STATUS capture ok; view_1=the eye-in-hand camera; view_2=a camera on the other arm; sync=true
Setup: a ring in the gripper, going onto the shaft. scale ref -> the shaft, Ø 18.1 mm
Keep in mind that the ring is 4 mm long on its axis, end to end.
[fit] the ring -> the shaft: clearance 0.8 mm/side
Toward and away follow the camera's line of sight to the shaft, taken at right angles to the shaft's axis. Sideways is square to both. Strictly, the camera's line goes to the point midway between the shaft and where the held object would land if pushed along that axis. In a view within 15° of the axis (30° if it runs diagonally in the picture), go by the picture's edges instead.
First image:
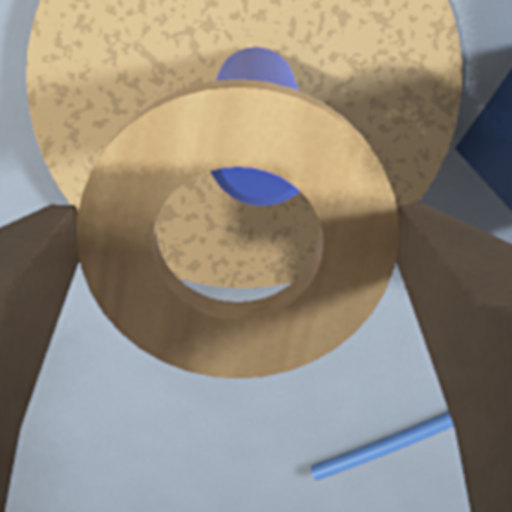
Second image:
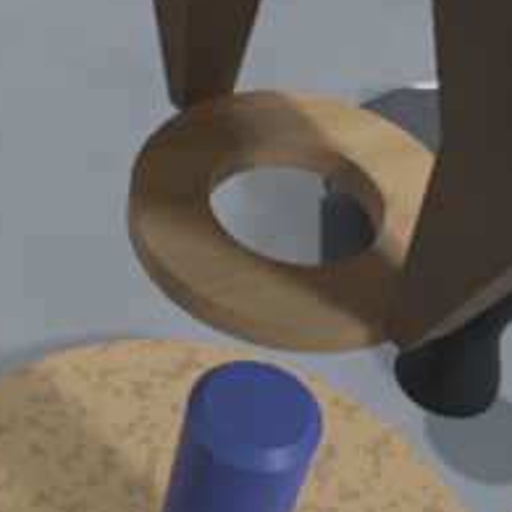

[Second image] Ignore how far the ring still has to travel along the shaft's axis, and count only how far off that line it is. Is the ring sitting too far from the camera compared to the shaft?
Yes
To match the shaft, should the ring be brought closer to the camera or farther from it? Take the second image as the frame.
Closer
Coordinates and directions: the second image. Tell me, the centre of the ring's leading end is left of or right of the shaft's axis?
Left
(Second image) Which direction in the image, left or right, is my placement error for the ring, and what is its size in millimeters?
Left, 2 mm
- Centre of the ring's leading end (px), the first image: [237, 231]
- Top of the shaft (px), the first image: [262, 158]
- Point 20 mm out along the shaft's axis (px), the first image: [267, 205]
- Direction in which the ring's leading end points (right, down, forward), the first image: [0.00, -0.21, 0.98]
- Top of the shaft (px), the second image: [257, 405]
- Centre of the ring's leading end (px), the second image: [289, 226]
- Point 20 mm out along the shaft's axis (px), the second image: [286, 309]
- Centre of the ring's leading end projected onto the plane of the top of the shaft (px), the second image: [244, 381]
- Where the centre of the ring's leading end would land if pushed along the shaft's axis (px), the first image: [237, 153]
